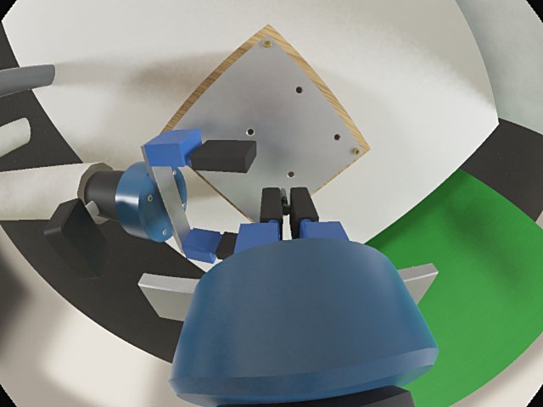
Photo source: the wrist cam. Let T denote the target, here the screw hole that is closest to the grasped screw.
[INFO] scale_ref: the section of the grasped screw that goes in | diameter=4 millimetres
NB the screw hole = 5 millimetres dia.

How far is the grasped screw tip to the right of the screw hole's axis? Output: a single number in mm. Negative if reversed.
-9
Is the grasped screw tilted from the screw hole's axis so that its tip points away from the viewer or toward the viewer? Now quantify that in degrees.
away, 2°
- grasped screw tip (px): (282, 190)
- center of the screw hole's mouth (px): (291, 174)
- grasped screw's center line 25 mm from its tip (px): (285, 207)
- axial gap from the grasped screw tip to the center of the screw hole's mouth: 28 mm
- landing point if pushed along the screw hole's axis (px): (280, 176)
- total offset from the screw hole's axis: 9 mm
